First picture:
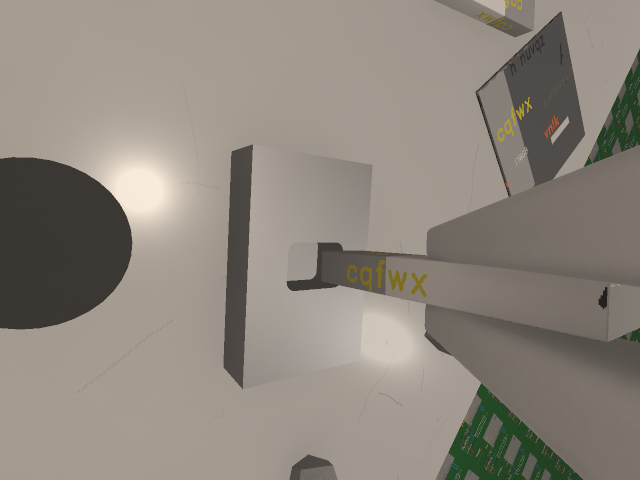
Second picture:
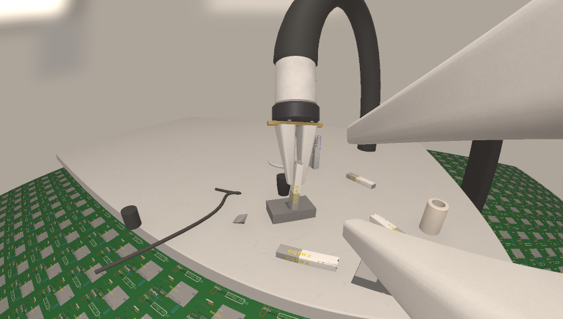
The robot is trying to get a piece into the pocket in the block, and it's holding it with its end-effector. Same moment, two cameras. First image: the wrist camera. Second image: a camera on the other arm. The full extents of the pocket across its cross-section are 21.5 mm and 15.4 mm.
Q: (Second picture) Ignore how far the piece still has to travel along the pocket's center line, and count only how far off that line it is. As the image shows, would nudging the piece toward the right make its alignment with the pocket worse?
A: Yes
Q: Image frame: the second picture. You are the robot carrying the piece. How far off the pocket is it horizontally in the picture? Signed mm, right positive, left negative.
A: +3 mm
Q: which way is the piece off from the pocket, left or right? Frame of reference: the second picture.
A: right
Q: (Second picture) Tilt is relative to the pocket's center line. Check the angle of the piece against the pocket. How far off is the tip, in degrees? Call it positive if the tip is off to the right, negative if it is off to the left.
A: -3°
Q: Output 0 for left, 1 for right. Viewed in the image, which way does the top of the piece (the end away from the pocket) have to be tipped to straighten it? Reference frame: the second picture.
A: 0
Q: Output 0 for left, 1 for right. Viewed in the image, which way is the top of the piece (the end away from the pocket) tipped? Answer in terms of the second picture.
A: 1
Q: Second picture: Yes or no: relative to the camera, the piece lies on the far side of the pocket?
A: No
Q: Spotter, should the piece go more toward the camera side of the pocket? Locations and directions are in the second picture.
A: No
